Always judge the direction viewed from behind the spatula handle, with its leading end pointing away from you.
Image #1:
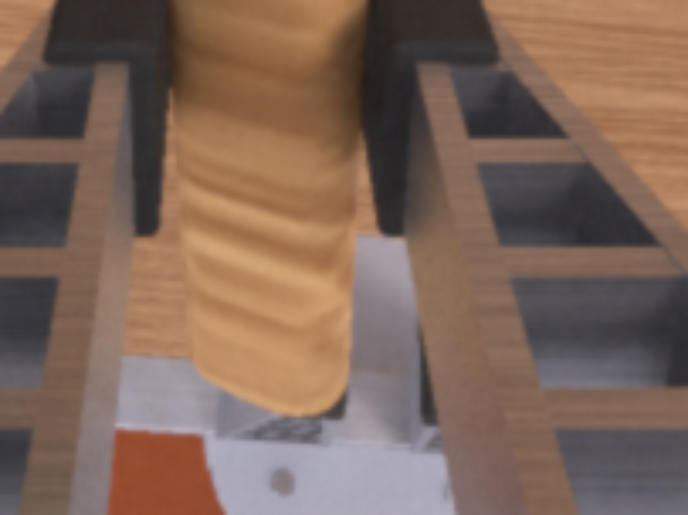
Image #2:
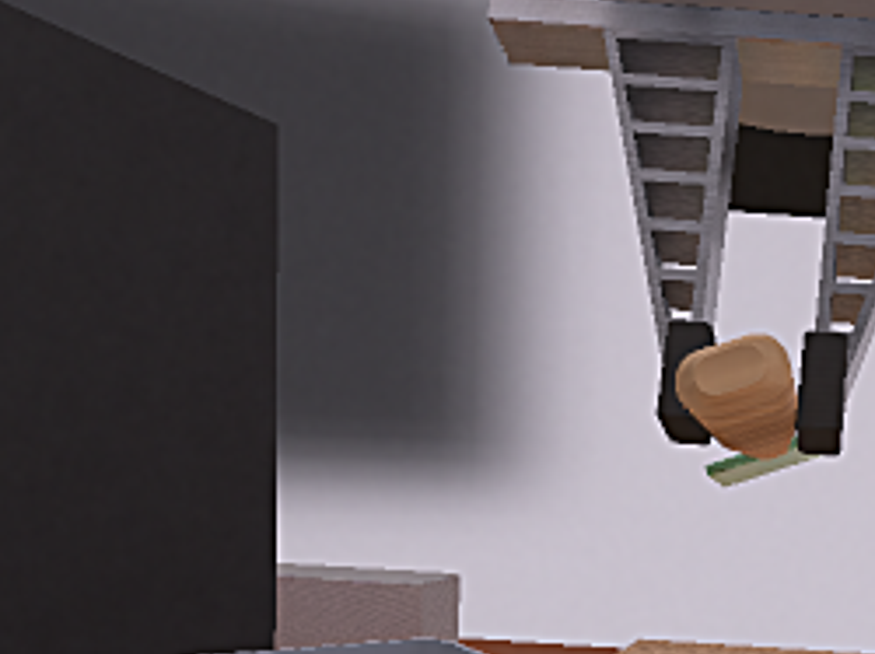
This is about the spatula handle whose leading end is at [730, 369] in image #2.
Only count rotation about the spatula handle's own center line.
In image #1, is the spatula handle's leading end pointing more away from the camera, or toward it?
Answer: Away

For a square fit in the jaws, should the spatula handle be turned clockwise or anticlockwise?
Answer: Anticlockwise
